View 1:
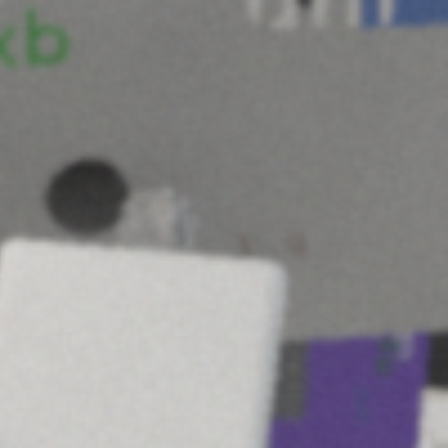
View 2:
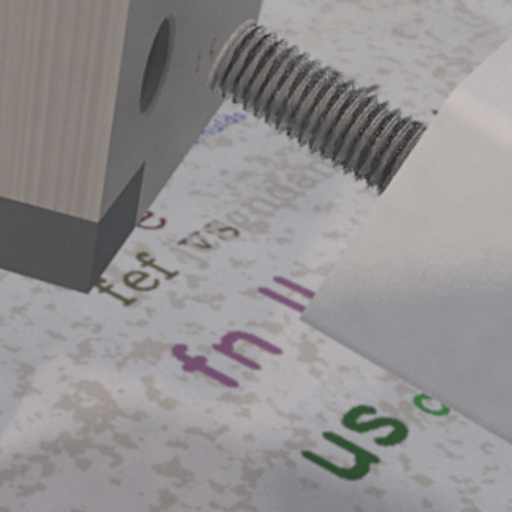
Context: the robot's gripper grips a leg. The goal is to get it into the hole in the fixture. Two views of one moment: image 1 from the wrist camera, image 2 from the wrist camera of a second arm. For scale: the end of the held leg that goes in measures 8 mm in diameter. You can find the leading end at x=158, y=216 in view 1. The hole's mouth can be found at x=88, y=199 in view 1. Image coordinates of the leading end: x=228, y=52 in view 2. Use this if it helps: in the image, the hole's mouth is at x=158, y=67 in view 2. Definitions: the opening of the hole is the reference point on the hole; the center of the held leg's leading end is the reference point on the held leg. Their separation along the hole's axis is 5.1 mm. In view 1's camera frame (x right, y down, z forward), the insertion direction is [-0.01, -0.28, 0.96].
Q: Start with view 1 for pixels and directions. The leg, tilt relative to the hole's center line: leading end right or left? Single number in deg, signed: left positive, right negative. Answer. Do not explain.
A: -12.9
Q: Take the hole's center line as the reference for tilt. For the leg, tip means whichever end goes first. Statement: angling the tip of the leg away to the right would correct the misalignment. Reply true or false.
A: false
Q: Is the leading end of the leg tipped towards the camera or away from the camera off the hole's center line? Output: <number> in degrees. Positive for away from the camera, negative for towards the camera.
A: -13.7
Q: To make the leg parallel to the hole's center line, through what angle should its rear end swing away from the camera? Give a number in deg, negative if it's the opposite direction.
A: -13.7
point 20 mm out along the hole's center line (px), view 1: x=100, y=279
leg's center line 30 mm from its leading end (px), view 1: x=128, y=419
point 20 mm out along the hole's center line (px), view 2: x=367, y=113
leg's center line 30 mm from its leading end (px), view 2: x=496, y=219
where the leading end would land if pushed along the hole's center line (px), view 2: x=179, y=42
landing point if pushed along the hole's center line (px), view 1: x=153, y=197
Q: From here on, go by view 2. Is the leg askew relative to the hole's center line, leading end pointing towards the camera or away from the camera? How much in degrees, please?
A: away, 3.6°
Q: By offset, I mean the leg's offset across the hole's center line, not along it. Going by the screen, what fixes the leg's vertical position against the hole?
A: Bring it lower
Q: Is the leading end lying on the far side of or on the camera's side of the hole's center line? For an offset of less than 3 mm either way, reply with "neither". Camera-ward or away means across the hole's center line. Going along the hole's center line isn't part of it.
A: far side
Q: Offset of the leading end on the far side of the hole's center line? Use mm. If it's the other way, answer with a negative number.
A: 6.6
